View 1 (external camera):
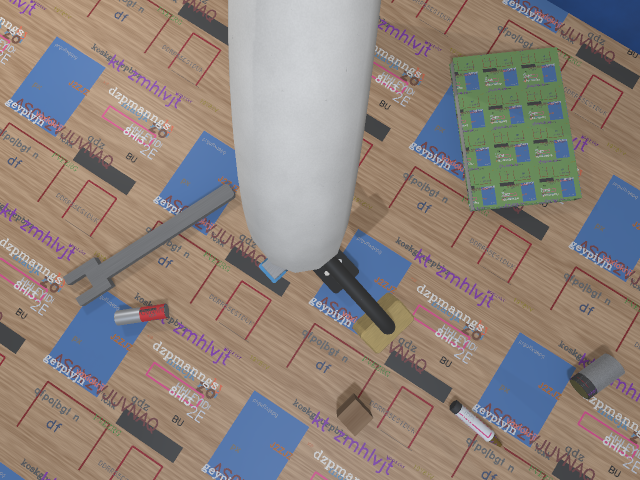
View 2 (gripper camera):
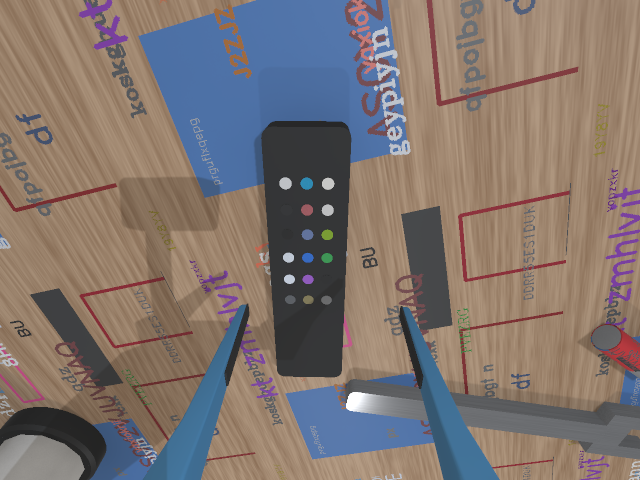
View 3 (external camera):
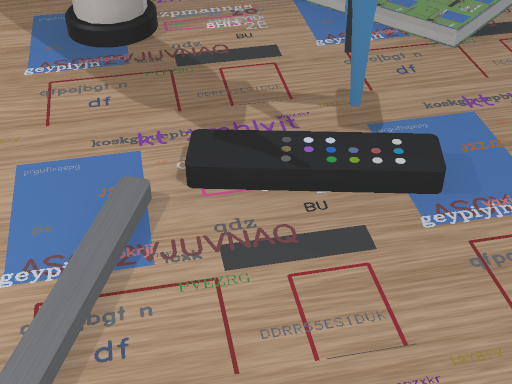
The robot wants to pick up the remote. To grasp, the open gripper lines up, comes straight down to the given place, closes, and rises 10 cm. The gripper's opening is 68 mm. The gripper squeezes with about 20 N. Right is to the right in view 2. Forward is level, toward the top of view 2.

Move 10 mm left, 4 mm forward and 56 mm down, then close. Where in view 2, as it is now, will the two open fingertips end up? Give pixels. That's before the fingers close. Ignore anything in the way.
[249, 243] and [365, 244]

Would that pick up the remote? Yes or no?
No
